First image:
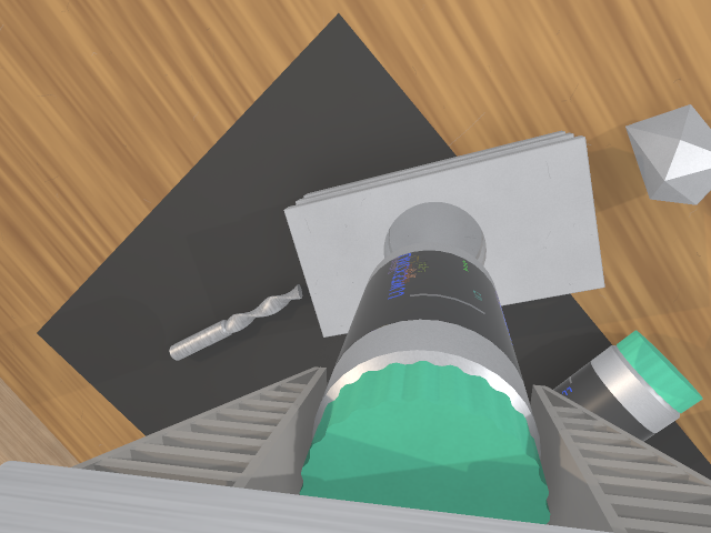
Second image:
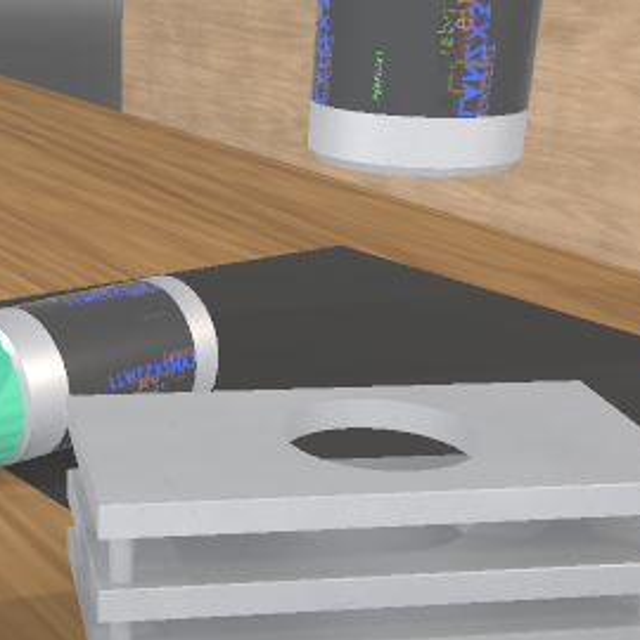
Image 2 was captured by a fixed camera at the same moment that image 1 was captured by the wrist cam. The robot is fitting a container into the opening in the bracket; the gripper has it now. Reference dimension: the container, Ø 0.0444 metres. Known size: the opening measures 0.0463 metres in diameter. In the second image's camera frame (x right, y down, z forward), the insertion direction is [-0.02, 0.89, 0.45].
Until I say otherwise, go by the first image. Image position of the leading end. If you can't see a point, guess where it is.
(429, 303)
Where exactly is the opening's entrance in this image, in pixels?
(434, 252)
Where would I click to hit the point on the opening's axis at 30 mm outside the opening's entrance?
(433, 273)
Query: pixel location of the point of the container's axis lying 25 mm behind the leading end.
(428, 337)
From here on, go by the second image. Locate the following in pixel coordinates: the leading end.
(412, 158)
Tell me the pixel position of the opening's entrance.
(381, 432)
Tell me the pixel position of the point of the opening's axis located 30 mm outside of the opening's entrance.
(394, 306)
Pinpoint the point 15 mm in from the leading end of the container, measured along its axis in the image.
(420, 83)
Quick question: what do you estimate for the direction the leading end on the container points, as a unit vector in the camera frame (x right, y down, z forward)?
[-0.02, 0.89, 0.45]
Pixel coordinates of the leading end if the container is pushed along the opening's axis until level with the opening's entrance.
(384, 433)
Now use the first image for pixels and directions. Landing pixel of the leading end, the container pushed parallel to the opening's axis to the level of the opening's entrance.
(432, 250)
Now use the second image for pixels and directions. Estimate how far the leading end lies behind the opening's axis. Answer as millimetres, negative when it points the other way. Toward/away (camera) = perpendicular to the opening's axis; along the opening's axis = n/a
-0.5
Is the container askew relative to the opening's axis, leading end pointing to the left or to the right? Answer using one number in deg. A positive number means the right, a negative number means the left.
0
